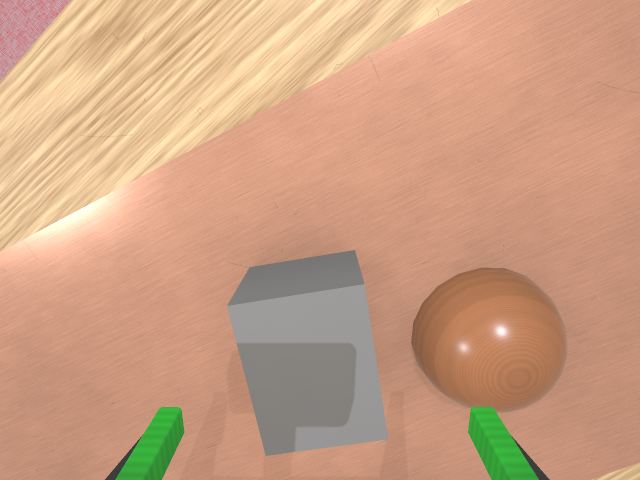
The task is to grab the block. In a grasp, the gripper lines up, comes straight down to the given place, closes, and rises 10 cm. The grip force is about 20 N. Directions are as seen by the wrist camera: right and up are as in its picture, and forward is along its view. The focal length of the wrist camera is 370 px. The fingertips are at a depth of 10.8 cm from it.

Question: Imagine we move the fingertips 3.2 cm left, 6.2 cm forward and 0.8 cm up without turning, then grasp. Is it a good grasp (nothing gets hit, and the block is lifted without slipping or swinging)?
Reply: No.

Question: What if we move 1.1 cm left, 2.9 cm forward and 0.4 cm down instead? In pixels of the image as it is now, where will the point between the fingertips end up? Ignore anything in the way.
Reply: (294, 391)

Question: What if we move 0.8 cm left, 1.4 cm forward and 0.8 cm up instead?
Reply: (301, 376)

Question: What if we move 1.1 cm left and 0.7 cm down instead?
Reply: (287, 444)

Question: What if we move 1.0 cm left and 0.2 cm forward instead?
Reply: (291, 416)
